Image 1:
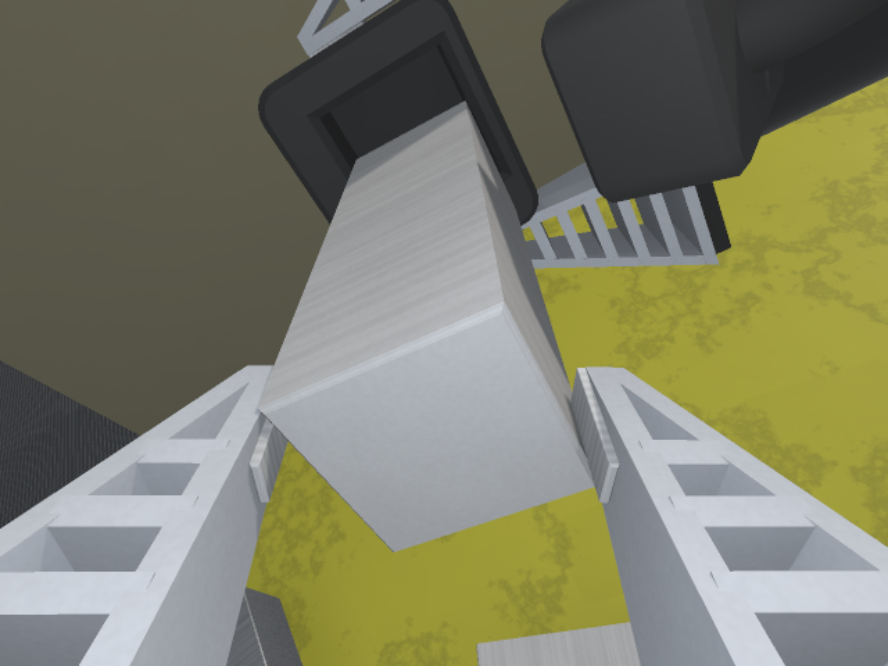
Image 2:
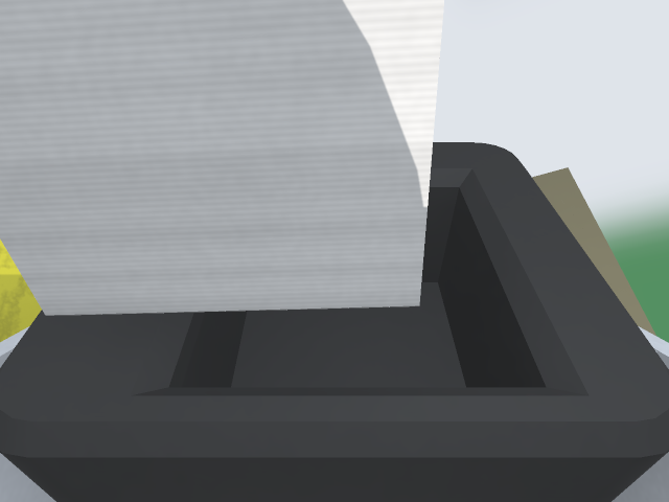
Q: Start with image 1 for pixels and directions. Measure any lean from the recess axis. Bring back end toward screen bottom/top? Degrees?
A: Toward screen top, 5.7°

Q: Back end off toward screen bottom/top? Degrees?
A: Toward screen bottom, 5.7°

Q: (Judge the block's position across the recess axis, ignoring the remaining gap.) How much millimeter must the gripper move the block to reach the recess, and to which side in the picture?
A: 5.6 mm to the left

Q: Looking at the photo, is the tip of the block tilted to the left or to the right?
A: To the right.

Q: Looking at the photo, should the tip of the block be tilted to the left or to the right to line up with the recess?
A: To the left.

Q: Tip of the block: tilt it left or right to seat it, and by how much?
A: Left by 4.0°

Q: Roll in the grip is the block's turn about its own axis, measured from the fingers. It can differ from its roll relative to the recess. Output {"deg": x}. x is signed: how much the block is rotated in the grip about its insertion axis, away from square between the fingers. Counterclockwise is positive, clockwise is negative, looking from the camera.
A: {"deg": 27.9}

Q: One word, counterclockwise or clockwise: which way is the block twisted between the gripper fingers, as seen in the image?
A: counterclockwise

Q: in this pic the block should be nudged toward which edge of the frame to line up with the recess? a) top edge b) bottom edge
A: a

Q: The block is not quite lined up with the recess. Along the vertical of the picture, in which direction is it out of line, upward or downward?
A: Downward
